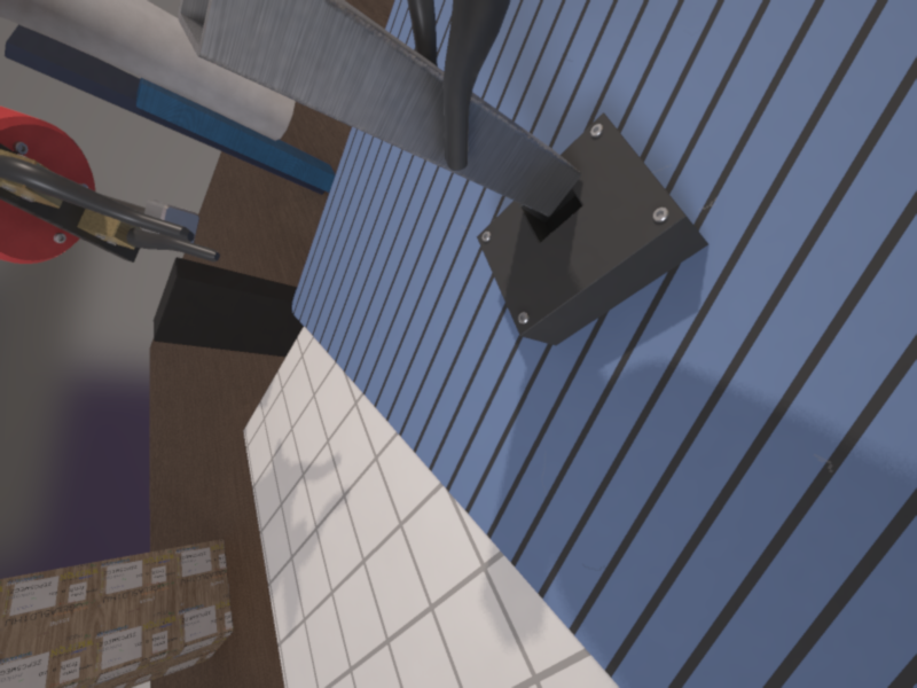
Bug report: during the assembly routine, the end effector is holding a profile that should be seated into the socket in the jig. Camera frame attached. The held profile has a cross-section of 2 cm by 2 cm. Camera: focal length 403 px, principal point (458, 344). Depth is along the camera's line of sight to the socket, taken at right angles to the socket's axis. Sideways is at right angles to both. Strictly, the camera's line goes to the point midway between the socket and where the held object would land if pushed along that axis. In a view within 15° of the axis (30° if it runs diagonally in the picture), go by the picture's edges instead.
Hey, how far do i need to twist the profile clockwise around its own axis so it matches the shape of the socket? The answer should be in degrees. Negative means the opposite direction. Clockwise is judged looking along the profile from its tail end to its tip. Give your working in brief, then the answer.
Across its tip, its midline runs from (534, 203) to (566, 160)
Matched to the socket, that would run from (531, 200) to (569, 163)
So it's rolled about 11° counterclockwise
Answer: 11
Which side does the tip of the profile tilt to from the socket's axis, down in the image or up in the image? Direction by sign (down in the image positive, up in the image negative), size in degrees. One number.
-5
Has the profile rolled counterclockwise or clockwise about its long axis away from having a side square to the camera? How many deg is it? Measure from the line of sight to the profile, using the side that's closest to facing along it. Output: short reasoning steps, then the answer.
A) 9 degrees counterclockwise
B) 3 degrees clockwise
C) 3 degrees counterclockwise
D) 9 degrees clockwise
Across its tip, its midline runs from (534, 203) to (566, 160)
Square to the camera, that would run from (536, 205) to (563, 158)
So it's rolled about 9° clockwise
Answer: D
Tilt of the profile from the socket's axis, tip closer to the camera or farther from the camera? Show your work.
Tip at (549, 182)
50 mm back along its center line: (470, 136)
If it were straight, that would be at (466, 116)
The difference has a component of 12.3 px closer to the camera
At about 1.86 px/mm, that's 12.3 / 1.86 = 6.6 mm
Its tail end leans asin(6.6 / 50) = 8° that way, so its tip points farther from the camera
Answer: farther
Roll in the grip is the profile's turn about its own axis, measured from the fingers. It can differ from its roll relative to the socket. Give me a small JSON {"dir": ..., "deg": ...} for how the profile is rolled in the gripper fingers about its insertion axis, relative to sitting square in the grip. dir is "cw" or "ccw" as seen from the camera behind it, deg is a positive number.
{"dir": "ccw", "deg": 11}
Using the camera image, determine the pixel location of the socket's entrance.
(549, 206)
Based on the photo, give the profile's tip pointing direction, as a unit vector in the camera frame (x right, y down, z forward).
[0.67, -0.01, 0.74]
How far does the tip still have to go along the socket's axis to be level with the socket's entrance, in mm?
3.4 mm
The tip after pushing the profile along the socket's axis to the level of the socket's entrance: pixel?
(554, 186)
